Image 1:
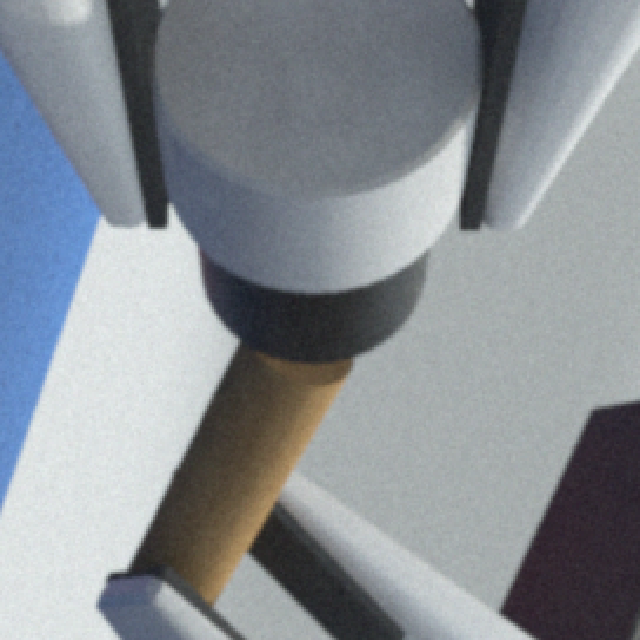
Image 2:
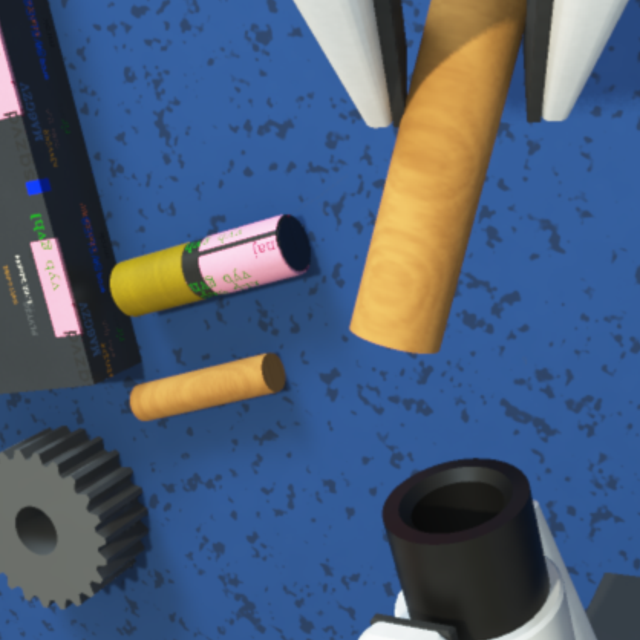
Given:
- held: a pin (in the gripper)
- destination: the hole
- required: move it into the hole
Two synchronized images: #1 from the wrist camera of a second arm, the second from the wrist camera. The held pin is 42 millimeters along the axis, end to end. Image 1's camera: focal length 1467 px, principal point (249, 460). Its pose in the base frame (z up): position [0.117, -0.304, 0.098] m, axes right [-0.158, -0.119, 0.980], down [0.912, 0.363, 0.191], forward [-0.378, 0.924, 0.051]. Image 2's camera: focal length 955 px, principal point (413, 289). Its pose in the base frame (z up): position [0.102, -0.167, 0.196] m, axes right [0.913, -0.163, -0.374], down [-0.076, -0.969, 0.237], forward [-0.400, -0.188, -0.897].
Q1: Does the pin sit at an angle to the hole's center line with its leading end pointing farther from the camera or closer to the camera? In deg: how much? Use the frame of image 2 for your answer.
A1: Closer, 8.3°
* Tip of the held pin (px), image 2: (394, 338)
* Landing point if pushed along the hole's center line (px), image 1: (300, 224)
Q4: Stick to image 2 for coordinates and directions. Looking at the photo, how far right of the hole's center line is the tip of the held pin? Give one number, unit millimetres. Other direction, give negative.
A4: -2.2
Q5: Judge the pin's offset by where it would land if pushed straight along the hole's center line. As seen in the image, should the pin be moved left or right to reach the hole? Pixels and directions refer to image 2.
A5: Right
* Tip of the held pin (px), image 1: (301, 342)
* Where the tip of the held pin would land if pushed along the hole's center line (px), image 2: (433, 491)
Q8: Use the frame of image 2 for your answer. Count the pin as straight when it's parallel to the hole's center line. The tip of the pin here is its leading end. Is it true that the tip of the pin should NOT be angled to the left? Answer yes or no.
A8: yes
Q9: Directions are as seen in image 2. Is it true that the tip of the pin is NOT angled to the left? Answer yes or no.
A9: no
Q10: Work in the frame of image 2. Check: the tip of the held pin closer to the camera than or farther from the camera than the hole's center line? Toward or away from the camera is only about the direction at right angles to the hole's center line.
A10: Farther
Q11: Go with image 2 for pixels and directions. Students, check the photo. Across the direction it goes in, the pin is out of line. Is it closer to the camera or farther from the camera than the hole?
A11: Farther
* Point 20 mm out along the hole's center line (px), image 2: (415, 333)
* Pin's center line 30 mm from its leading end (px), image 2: (467, 56)
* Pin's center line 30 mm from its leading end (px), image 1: (191, 547)
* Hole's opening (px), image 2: (455, 498)
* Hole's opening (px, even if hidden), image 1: (313, 263)
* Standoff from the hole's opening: 19.0 mm
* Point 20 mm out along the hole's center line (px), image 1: (311, 382)
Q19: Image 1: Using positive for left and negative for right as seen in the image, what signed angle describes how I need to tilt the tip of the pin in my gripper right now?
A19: 21.6°
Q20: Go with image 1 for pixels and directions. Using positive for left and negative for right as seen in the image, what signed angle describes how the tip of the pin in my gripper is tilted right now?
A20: -21.6°
